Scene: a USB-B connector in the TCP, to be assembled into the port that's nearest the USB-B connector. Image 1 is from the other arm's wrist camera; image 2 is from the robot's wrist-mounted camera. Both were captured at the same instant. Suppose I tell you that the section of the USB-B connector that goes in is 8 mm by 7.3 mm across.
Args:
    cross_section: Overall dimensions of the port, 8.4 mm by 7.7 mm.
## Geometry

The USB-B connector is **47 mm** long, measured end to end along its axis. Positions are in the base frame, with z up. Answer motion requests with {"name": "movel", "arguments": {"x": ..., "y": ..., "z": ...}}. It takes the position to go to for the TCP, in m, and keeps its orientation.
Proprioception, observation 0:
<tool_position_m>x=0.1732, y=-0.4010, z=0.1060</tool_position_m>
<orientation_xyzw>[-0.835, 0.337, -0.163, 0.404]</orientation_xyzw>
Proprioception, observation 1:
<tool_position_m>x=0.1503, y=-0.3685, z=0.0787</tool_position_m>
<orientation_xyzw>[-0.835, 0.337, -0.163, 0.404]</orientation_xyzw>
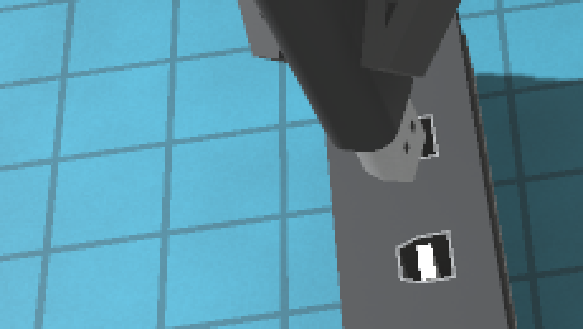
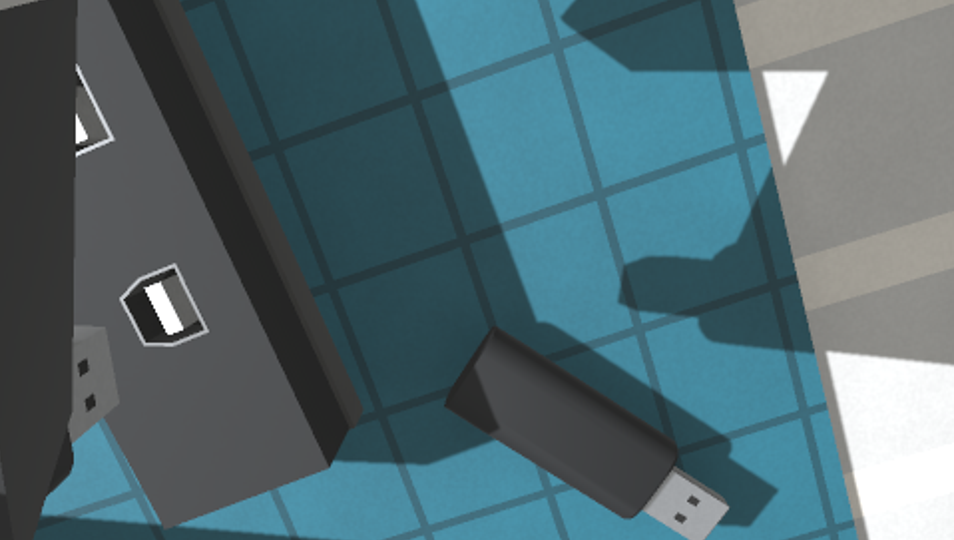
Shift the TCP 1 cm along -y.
{"name": "movel", "arguments": {"x": 0.1503, "y": -0.3785, "z": 0.0787}}

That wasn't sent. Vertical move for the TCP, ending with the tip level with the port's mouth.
{"name": "movel", "arguments": {"x": 0.1503, "y": -0.3685, "z": 0.0531}}

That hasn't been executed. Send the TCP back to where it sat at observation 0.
{"name": "movel", "arguments": {"x": 0.1732, "y": -0.4010, "z": 0.1060}}
